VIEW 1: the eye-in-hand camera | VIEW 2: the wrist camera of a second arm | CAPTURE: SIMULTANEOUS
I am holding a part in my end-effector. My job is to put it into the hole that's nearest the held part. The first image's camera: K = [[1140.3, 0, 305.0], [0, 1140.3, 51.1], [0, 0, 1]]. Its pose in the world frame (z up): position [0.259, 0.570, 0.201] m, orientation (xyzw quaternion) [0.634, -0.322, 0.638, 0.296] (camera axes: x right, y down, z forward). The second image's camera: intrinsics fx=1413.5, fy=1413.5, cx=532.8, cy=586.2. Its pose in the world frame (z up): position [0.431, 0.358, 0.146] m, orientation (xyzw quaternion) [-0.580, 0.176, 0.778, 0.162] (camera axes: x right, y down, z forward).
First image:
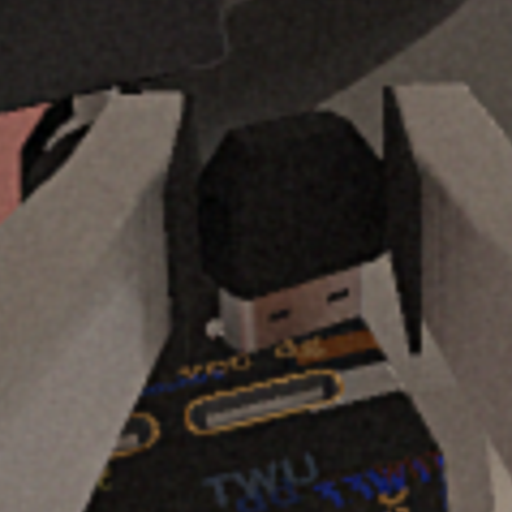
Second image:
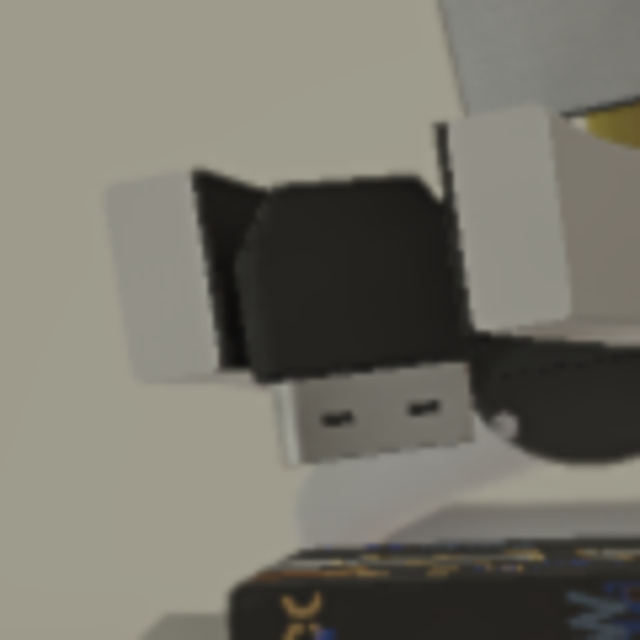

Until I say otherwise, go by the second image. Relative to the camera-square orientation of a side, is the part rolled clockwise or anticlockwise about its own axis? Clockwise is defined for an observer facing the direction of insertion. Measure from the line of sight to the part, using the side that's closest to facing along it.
Anticlockwise

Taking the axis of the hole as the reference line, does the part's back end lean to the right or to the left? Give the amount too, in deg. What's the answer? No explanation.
5° left

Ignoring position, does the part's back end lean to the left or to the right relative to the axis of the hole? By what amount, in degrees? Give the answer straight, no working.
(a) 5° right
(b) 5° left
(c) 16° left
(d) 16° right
b

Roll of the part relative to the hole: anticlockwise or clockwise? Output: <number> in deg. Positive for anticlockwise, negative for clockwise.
18

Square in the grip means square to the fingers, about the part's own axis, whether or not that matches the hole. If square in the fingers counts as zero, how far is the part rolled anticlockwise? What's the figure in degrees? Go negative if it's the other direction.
31

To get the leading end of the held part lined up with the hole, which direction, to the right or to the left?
Right

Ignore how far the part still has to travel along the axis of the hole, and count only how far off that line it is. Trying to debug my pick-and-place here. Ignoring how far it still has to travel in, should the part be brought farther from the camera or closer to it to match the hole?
Closer

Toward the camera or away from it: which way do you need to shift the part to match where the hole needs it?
Toward
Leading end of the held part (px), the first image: (296, 322)
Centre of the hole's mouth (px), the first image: (264, 400)
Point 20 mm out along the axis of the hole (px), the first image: (244, 264)
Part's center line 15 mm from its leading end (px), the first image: (293, 214)
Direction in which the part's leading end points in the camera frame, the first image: [0.03, 0.96, 0.28]
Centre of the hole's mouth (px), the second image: (438, 559)
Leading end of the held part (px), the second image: (380, 454)
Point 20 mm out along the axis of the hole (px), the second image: (428, 358)
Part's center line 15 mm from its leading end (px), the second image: (358, 303)
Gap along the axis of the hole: 10.8 mm
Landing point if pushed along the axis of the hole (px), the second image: (386, 561)
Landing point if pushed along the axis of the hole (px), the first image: (306, 394)
